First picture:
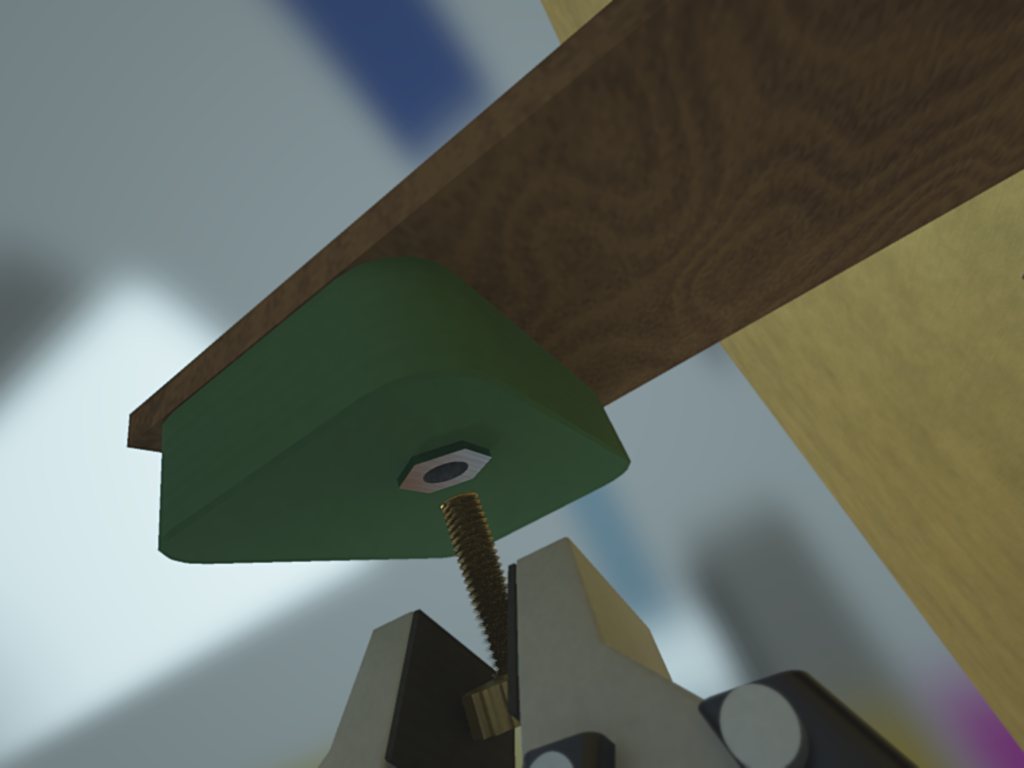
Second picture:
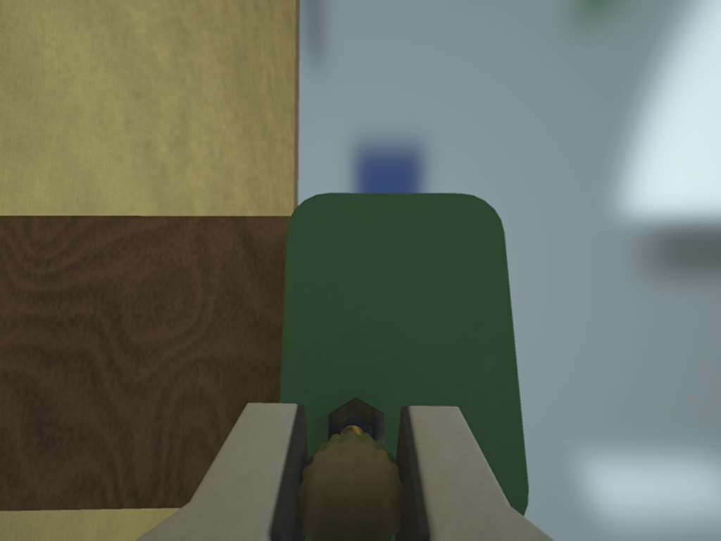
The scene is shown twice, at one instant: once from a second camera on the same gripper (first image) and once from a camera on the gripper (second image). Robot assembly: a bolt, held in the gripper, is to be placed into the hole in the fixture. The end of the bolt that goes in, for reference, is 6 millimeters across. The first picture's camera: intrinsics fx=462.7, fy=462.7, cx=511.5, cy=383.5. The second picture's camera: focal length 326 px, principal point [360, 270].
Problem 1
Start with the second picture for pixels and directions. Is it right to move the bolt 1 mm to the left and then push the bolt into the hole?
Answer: No. That move goes the wrong way. Swing the bolt's rear end 2 degrees away from the viewer, pivoting on its tip. Shift the bolt 1 mm to the right. Then push it straight in.
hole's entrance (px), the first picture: [446, 472]
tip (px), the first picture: [459, 499]
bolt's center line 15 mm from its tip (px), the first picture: [492, 603]
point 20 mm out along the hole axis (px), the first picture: [485, 607]
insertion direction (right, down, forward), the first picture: [-0.33, -0.81, 0.48]
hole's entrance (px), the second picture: [356, 432]
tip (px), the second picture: [352, 440]
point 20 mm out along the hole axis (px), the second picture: [357, 468]
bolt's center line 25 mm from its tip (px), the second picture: [351, 489]
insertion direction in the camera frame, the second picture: [-0.02, 0.19, 0.98]
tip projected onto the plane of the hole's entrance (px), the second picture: [352, 433]
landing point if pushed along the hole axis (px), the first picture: [450, 469]
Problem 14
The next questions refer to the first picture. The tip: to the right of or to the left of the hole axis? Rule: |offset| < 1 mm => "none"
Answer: none
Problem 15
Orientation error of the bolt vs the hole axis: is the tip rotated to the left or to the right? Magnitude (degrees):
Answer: left, 1 degree
